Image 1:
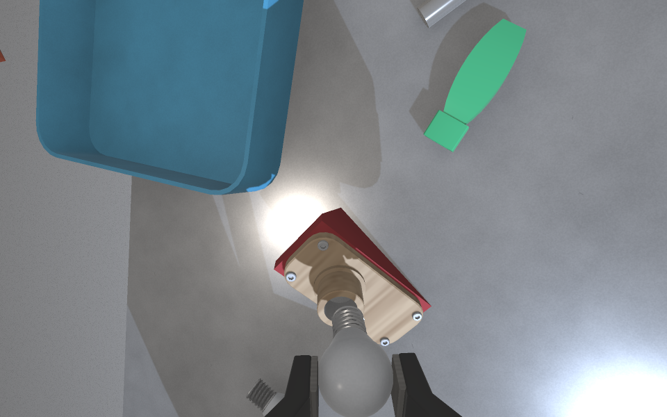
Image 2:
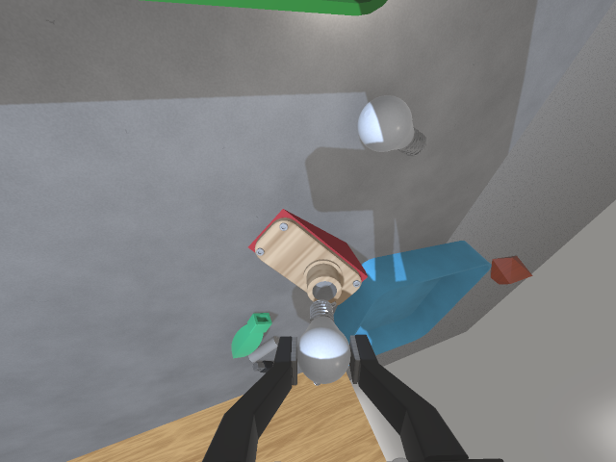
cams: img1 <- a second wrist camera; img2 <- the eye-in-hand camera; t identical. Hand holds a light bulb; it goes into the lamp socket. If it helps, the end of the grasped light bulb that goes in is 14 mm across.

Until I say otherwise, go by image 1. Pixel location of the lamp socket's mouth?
[340, 309]
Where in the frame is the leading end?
[347, 317]
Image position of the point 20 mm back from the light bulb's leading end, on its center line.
[352, 353]
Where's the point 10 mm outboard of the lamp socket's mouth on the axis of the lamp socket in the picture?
[341, 325]
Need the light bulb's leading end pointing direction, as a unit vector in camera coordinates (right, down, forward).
[-0.05, -0.39, 0.92]
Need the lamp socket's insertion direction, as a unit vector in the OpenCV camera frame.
[-0.02, -0.43, 0.90]
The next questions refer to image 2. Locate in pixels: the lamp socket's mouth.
[324, 291]
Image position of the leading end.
[321, 307]
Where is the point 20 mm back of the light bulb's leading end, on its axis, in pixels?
[322, 335]
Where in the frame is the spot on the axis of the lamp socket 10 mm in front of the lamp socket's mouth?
[325, 302]
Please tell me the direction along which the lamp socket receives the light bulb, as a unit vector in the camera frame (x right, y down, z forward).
[-0.02, -0.43, 0.90]
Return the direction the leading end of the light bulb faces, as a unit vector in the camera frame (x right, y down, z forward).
[0.01, -0.47, 0.88]
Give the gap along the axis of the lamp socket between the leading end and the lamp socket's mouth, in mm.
10
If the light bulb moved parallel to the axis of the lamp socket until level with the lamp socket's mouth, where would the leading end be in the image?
[320, 296]
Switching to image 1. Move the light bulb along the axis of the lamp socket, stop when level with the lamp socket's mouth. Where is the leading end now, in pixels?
[346, 302]
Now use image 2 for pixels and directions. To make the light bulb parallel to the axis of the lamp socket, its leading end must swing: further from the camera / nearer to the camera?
Further
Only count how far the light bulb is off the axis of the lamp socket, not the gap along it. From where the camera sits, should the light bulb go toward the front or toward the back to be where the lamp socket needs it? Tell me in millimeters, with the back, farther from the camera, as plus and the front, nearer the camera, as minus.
-4 mm
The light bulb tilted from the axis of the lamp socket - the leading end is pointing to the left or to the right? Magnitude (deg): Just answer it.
2° right
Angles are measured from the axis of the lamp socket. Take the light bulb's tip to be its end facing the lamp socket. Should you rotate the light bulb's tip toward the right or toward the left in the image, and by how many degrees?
Toward the left, 2°
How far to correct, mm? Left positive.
-3 mm
